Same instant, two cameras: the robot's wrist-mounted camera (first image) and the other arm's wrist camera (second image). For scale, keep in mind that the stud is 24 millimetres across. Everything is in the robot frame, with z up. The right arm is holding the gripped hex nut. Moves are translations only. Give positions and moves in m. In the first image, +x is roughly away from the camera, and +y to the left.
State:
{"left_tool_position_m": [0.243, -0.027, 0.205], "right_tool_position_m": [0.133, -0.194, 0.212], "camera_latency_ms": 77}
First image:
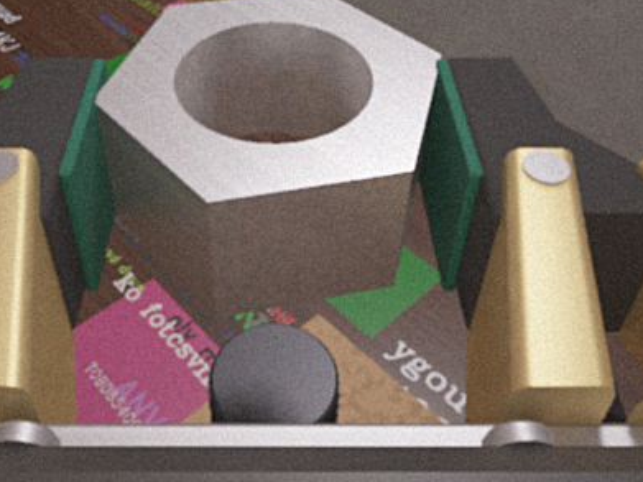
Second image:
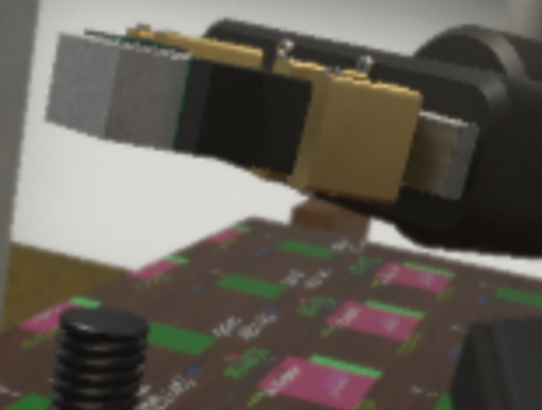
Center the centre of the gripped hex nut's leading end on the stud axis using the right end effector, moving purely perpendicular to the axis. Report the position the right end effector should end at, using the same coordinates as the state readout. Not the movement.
[0.133, -0.194, 0.212]

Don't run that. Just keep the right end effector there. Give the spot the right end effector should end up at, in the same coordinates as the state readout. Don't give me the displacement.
[0.133, -0.194, 0.212]
